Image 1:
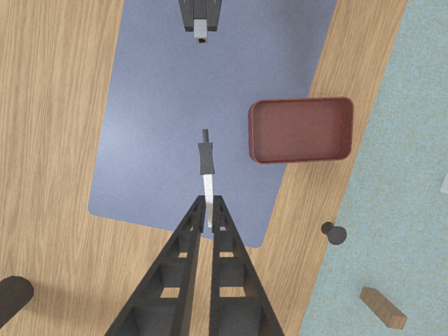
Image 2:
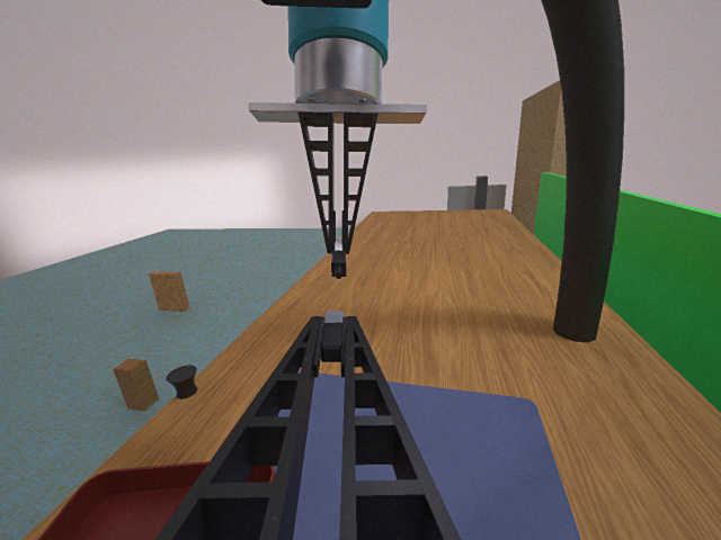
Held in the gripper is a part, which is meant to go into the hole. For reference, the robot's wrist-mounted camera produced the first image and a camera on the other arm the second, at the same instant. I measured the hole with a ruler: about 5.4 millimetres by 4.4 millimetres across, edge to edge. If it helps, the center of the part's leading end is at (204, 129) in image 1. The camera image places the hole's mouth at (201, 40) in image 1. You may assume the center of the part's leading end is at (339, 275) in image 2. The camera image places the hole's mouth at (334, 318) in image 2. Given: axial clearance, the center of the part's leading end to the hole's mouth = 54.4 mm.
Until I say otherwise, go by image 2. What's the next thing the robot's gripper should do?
Tilt the part's tail end 3° to the right and 2° further from the camera, pivoting on its leading end. Shift the part 2.7 mm nearer to the camera. Then push it straight in.
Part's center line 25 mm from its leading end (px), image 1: (207, 167)
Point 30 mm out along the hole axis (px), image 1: (202, 90)
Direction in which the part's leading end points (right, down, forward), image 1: [-0.07, -1.00, -0.07]
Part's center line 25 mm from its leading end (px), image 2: (338, 259)
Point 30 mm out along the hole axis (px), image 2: (337, 289)
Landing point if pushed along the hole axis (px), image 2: (334, 323)
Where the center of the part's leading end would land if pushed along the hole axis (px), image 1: (201, 42)
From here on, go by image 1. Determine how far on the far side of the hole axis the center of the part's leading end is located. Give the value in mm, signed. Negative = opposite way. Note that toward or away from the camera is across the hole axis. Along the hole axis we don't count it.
2.7
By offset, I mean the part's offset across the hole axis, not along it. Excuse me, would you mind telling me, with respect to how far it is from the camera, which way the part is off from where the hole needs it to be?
Too far from the camera
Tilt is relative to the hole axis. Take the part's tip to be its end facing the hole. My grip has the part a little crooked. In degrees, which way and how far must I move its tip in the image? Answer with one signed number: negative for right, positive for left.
-2°
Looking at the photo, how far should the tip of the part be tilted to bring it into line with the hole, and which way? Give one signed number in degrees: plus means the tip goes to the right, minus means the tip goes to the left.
2°
